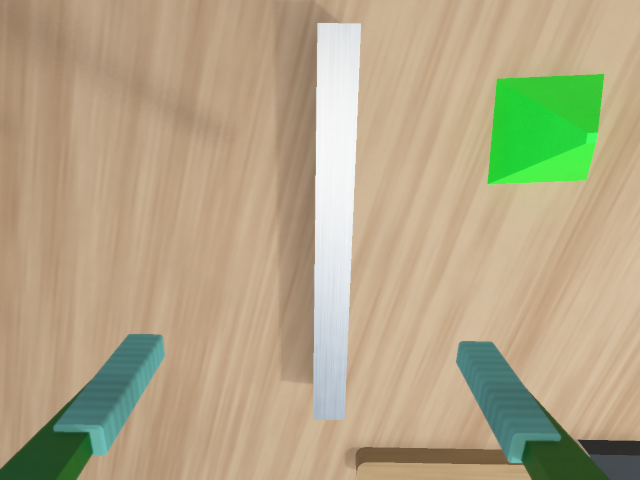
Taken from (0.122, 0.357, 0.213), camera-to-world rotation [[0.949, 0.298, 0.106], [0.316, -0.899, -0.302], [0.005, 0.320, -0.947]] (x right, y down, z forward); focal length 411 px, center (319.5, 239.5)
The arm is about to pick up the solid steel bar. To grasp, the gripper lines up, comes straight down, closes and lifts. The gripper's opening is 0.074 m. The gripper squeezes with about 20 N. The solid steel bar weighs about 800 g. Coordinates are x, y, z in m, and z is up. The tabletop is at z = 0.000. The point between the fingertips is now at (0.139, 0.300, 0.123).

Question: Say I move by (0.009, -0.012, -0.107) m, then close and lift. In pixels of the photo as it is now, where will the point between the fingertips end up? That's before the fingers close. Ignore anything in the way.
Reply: (323, 253)

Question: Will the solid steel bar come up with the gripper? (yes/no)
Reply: yes

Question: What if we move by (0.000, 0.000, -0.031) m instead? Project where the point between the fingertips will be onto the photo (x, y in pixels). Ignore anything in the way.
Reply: (312, 294)

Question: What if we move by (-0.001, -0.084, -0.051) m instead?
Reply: (250, 440)

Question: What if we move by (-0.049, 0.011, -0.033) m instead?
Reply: (172, 215)

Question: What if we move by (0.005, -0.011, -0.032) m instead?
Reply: (315, 326)

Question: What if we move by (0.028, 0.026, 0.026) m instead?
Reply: (500, 355)
